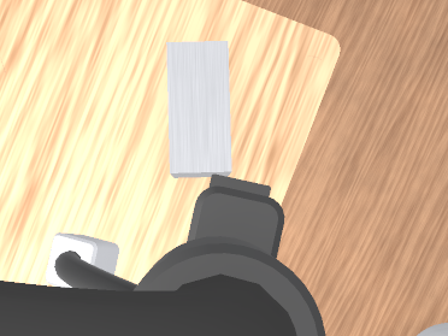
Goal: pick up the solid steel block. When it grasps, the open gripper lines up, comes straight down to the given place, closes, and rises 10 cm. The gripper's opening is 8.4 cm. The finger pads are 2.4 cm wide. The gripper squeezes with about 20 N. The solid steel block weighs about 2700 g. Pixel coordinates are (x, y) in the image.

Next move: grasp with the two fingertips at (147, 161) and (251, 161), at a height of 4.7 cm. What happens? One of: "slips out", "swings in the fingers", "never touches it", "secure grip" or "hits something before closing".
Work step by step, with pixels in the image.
Way in: clear.
The fingers overlap it by 2.6 cm from their tips.
Width at the pads: 4.7 cm
Once gripped, the pads press on it head-on.
Weight: about 2700 g
Center of mass: (199, 114), 4.3 cm horizontally from the middle of where it's gripped
That's more twist than the pads can resist.
Answer: swings in the fingers
